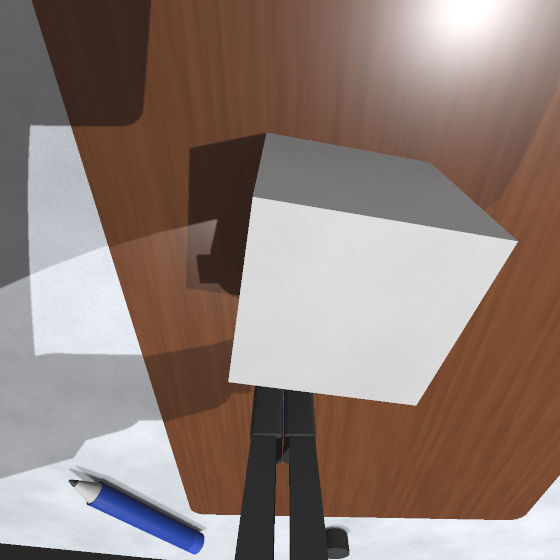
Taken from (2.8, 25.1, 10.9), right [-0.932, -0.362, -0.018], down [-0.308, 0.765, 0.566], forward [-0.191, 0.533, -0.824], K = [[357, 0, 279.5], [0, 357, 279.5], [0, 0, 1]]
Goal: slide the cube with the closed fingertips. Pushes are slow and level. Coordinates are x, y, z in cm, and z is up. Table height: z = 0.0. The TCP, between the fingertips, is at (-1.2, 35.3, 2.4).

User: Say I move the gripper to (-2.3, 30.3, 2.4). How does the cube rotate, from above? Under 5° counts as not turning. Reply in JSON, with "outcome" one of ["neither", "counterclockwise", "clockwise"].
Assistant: {"outcome": "counterclockwise"}
